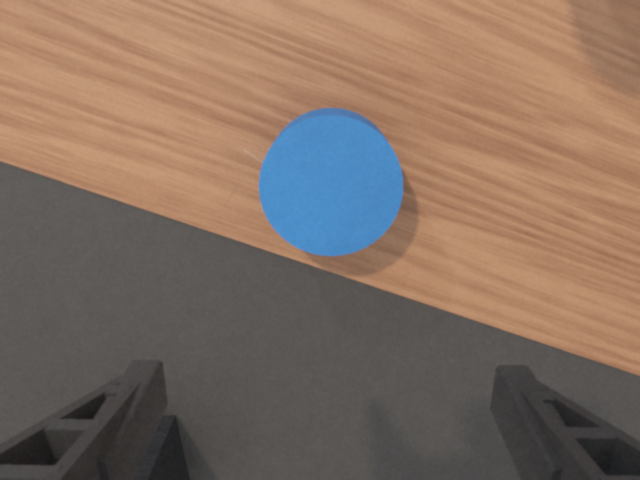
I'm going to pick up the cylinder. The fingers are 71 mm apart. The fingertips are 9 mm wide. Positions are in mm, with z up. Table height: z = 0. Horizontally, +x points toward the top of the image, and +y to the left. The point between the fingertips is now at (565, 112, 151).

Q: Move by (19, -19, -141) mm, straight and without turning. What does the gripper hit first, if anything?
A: The cylinder
